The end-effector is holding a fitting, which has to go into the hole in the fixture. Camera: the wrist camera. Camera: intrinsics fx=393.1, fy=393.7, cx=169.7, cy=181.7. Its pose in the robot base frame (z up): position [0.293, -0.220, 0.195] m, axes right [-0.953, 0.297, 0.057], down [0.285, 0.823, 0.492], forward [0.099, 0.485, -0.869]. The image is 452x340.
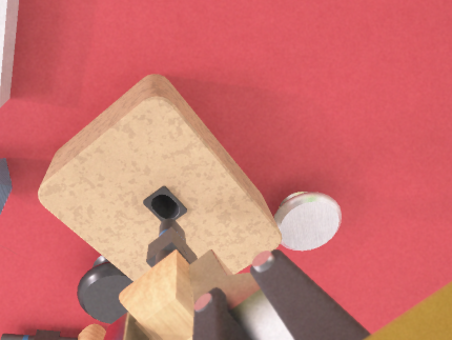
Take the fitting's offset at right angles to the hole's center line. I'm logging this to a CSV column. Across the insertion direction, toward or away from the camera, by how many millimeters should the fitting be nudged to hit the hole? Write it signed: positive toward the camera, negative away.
3

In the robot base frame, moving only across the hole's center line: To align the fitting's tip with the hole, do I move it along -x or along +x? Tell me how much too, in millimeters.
+x, 1 mm

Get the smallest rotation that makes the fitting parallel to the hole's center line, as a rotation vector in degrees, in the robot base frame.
[-17, 2, 0]
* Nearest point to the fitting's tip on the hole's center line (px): [167, 226]
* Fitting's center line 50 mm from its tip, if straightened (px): [181, 321]
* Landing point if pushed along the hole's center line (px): [170, 211]

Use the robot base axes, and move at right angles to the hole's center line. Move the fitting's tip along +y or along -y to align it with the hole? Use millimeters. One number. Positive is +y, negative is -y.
-3
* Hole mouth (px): [165, 207]

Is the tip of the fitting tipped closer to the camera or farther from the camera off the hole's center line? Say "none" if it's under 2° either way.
Farther

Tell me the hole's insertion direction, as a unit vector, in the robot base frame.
[0.00, 0.00, -1.00]

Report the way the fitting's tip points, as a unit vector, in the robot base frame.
[0.03, 0.29, -0.96]

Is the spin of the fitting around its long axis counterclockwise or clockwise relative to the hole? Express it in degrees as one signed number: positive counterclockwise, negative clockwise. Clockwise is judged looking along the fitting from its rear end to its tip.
0
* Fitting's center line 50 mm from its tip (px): [173, 285]

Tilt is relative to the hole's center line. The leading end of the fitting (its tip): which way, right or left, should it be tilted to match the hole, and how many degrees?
Left, 2°
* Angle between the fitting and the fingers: 0°
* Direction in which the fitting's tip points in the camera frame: [0.00, -0.22, 0.97]
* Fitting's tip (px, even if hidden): [172, 231]
